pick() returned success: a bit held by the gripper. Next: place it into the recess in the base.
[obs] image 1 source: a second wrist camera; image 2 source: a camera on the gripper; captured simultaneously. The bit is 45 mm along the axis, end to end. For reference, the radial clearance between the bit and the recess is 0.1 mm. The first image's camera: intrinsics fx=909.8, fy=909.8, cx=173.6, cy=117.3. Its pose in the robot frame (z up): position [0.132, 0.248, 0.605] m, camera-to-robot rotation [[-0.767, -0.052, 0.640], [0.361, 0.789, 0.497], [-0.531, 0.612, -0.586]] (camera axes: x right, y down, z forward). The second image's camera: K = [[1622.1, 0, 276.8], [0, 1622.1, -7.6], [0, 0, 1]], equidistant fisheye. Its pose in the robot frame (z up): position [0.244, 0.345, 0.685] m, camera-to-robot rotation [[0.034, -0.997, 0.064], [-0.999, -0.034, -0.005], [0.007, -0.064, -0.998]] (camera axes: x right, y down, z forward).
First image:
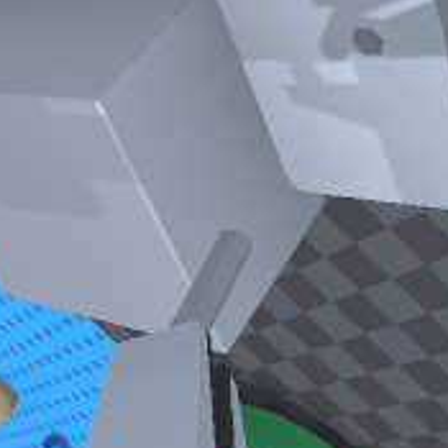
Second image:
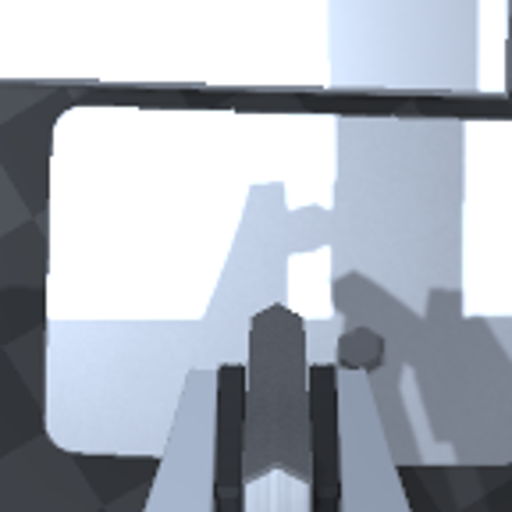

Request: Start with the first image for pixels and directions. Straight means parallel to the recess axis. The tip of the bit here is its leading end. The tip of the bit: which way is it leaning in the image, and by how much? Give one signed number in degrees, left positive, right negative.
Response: 6.1°
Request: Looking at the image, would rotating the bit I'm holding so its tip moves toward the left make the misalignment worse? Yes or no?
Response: Yes
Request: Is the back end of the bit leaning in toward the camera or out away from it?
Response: toward
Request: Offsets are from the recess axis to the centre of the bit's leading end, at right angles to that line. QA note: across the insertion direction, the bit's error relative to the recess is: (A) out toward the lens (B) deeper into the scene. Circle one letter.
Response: B
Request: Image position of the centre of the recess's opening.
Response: x=366, y=43
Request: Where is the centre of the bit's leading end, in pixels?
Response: x=236, y=239
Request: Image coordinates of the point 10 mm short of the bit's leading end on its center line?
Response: x=213, y=284
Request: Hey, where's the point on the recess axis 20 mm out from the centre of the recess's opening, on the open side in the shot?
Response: x=318, y=110
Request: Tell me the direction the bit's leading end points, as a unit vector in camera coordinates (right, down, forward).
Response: [0.41, -0.61, 0.67]
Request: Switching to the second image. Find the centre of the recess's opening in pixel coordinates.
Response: x=361, y=352
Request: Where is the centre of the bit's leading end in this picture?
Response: x=277, y=330
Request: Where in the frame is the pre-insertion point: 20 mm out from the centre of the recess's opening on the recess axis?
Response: x=371, y=379
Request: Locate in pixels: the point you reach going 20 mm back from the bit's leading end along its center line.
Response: x=277, y=395
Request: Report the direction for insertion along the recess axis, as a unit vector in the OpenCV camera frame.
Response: [-0.01, 0.06, 1.00]
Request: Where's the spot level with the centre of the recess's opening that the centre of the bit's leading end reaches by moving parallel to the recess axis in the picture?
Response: x=275, y=283
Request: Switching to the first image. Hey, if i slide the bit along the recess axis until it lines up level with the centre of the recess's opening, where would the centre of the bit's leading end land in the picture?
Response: x=342, y=90
